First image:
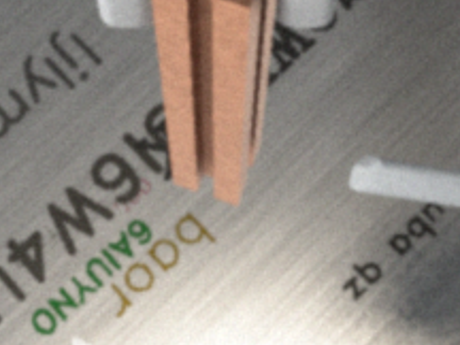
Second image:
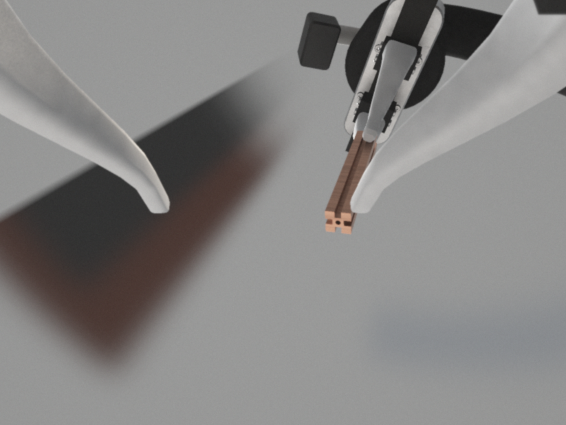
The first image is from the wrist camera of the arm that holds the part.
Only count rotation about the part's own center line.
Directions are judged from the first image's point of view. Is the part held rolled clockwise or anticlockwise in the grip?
clockwise

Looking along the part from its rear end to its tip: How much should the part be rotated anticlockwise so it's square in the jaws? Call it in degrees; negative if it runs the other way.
20

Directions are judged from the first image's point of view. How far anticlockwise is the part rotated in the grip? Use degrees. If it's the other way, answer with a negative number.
-20

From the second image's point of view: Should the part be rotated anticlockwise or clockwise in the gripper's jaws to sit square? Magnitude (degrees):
20° clockwise

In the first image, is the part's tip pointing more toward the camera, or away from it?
away
